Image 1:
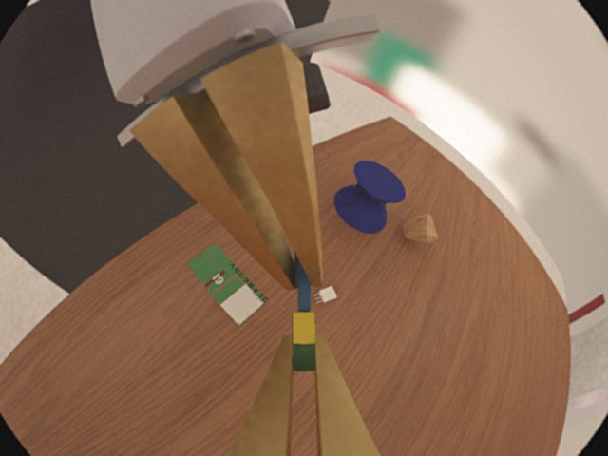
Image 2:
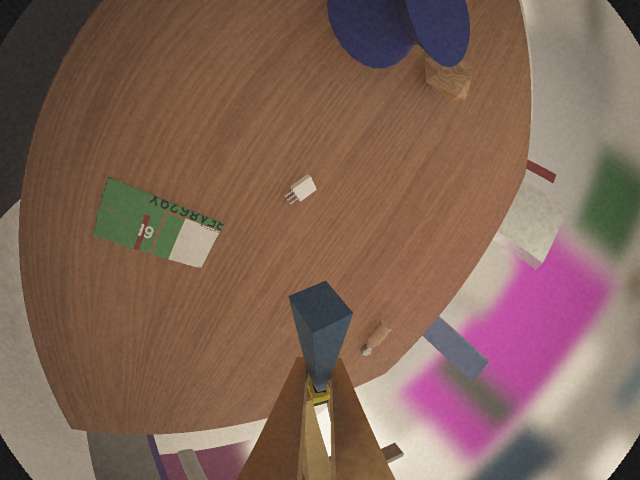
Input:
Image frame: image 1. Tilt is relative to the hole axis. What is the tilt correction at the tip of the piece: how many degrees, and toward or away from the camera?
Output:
4.0° away from the camera

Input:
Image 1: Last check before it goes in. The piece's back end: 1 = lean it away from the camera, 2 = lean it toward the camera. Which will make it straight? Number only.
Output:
2

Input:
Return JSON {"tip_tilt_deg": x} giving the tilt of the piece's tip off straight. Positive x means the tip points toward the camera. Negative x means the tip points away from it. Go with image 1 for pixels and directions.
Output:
{"tip_tilt_deg": 4.0}
